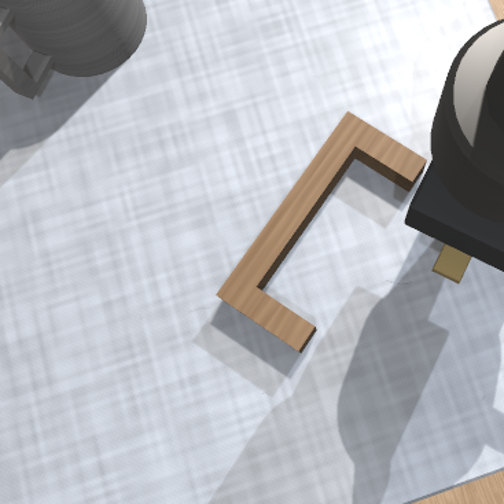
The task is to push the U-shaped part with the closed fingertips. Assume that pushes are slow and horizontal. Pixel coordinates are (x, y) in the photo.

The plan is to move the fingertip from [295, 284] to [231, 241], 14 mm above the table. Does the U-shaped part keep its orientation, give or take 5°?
No
